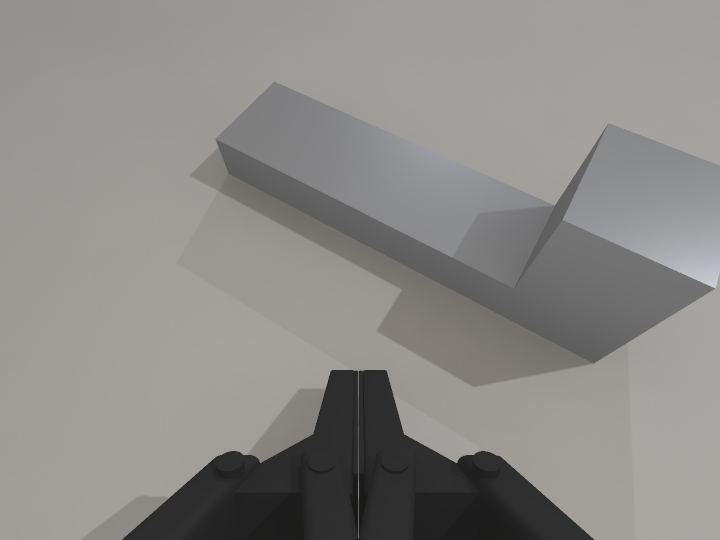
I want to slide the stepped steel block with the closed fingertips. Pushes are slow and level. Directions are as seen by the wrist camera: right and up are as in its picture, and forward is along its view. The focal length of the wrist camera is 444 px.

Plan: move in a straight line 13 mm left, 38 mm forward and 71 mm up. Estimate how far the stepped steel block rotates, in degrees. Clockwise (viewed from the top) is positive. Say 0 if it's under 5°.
12

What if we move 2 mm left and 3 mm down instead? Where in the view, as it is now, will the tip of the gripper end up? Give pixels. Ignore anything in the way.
(352, 408)

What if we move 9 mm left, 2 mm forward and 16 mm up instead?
(323, 331)
